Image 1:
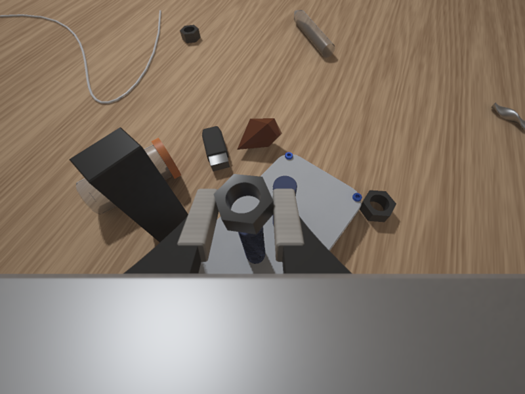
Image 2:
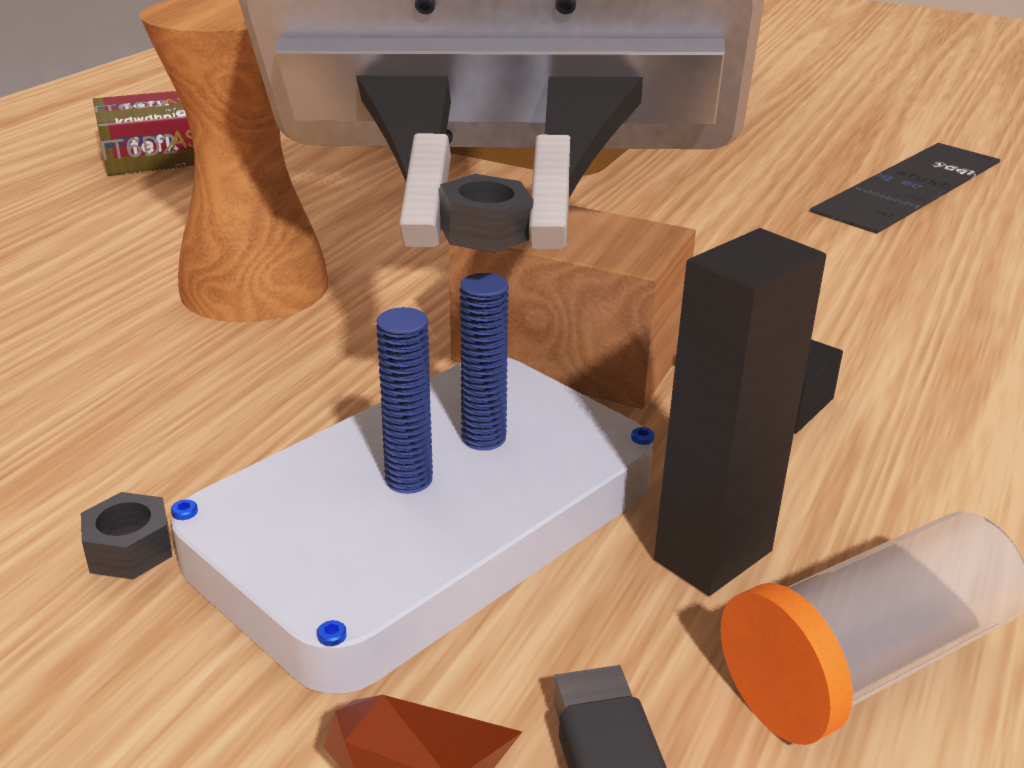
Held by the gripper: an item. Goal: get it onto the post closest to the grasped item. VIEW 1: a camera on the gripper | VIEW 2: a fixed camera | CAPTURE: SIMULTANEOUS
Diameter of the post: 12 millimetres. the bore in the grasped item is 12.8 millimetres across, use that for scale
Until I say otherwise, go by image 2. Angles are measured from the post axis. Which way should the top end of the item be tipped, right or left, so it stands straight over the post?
It should be tipped left.

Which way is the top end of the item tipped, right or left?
It's tipped right.
